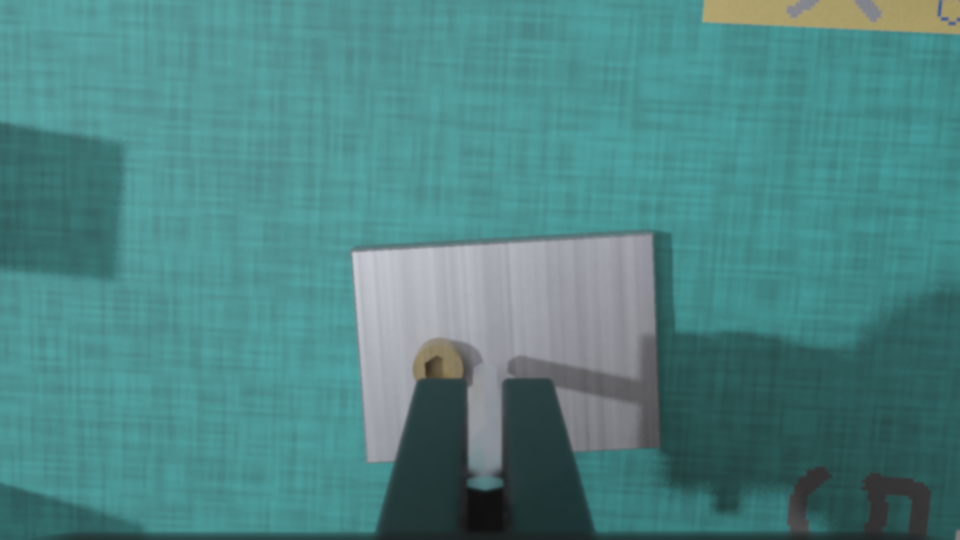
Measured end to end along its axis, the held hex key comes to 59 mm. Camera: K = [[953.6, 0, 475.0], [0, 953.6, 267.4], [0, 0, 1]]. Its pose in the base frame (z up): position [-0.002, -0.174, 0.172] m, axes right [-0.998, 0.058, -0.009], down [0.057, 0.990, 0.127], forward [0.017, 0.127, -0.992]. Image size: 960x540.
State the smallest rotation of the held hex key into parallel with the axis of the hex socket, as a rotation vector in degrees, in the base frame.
[0, 0, 0]
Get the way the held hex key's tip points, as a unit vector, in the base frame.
[0.00, 0.00, -1.00]
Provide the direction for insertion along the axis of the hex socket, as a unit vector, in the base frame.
[0.00, 0.00, -1.00]
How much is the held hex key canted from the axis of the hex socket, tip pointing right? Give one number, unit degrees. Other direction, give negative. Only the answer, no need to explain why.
0
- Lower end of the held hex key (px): [484, 373]
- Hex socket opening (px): [437, 369]
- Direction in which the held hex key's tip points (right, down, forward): [0.01, -0.13, 0.99]
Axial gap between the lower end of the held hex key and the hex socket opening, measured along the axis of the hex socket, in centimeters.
Can't tell exactly from nearly end-on: about 0 to 0.7 cm. A look from the side would help.
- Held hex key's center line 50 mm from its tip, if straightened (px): [485, 479]
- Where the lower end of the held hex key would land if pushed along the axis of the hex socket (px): [484, 368]
